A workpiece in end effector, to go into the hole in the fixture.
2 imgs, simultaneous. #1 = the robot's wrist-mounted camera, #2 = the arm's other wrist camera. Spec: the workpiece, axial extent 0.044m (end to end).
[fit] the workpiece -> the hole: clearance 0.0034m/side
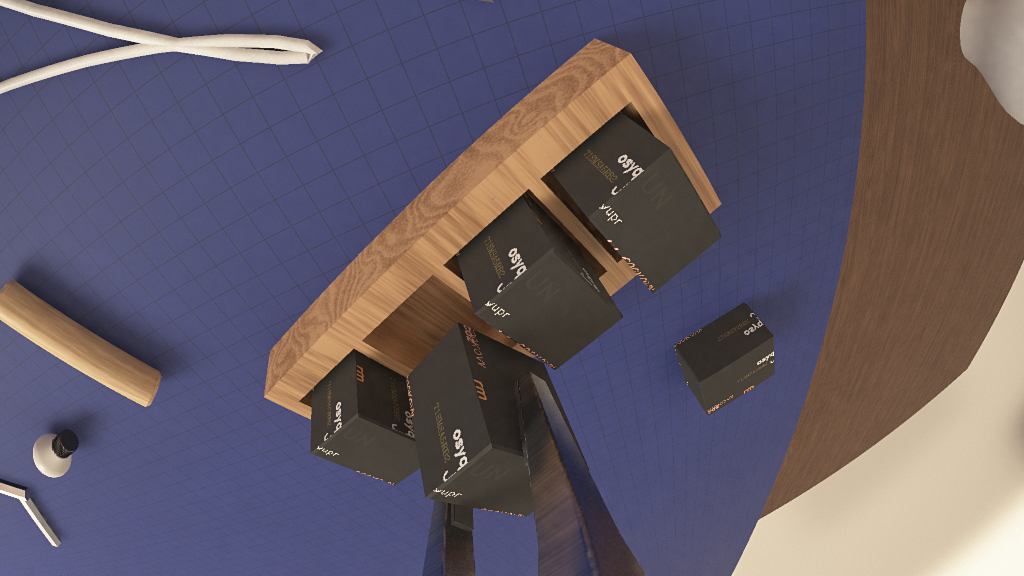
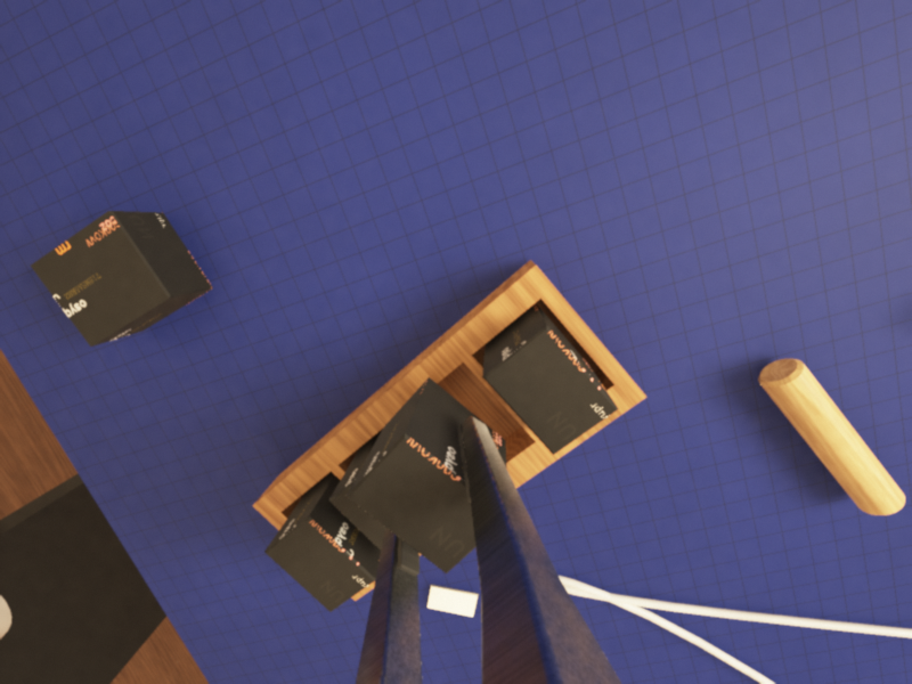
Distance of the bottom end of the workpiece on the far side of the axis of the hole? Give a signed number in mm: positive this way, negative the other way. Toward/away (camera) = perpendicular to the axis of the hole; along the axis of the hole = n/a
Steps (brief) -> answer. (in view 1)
View 1: leading end at (476, 369), hole at (444, 340)
View 2: leading end at (444, 432), hole at (468, 427)
Let g be the gap along the axis, d the offset away from view 1's camera, and s the offset to the right in view 1
s ≈ 7.6 mm
In view 1 it looks 11.2 mm out along the axis: 0.69 g + 0.72 d - 0.02 s = 11.2
In view 2 it looks 3.1 mm out along the axis: 0.45 g - 0.86 d + 0.22 s = 3.1
Solving: g = 11.8 mm, d = 4.5 mm
So: 4.5

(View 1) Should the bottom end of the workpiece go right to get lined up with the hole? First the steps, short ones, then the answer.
Leading end at (476, 369), hole at (444, 340)
Gap along the axis ≈ 11.7 mm
Pushed straight in, it lands at (469, 344)
Its miss has a component of 22.7 px right
Scale that way ≈ 2.98 px/mm
Offset = 22.7 / 2.98 = 7.6 mm
So: No

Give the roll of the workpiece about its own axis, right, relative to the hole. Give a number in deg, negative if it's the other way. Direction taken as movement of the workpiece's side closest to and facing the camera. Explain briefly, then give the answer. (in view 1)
Across its leading end, its midline runs from (452, 392) to (501, 344)
Matched to the hole, that would run from (449, 390) to (505, 346)
So it's rolled about 8° left
So: -8

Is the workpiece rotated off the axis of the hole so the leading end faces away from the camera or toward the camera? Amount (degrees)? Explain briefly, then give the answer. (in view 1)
Leading end at (476, 369)
30 mm back along its center line: (498, 444)
If it were straight, that would be at (498, 444)
The difference has a component of 0.0 px away from the camera
At about 1.9 px/mm, that's 0.0 / 1.9 = 0.0 mm
Its rear end leans asin(0.0 / 30) = 0° that way
So: 0°

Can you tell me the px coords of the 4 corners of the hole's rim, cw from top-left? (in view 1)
(361, 340), (433, 274), (522, 339), (455, 393)

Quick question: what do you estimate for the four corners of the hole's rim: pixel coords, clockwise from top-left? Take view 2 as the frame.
(401, 413), (463, 362), (535, 441), (472, 487)

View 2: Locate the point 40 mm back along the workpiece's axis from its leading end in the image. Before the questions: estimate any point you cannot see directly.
(428, 498)

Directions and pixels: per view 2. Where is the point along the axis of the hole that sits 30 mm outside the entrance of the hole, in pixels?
(462, 468)

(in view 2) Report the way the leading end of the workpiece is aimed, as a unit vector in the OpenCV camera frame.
[0.09, -0.27, 0.96]

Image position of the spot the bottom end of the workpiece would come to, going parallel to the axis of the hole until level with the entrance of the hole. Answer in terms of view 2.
(447, 418)
